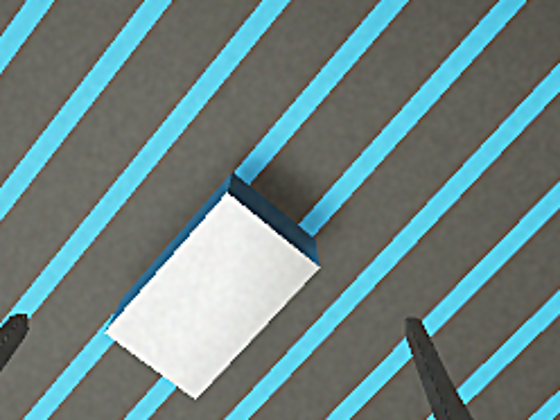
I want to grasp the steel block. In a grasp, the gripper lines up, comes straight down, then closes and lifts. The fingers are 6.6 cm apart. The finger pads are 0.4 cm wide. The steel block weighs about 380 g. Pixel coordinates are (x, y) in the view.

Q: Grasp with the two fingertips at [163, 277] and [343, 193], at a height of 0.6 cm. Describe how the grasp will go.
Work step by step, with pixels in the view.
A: Way in: a finger hits the steel block at [151, 296].
Answer: A finger hits the steel block on the way in.
